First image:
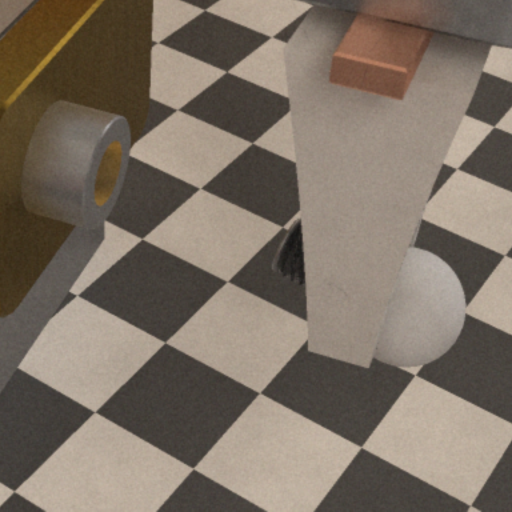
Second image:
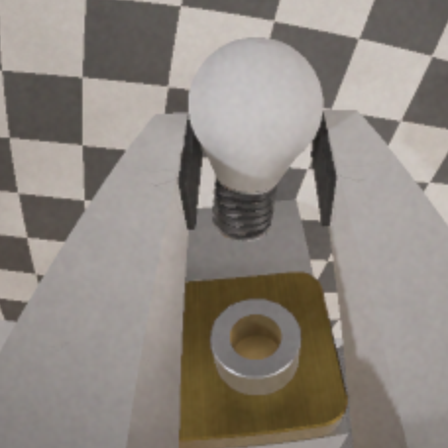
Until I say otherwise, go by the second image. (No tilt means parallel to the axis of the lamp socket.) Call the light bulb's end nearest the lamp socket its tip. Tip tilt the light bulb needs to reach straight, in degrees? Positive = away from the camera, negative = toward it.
+9°
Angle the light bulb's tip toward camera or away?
away
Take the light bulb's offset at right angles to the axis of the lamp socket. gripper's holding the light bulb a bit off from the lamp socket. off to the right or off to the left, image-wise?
to the left
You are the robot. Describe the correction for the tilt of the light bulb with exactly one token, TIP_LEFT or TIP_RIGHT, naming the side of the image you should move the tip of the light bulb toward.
TIP_RIGHT
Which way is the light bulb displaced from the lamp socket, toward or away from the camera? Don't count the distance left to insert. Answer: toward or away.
away
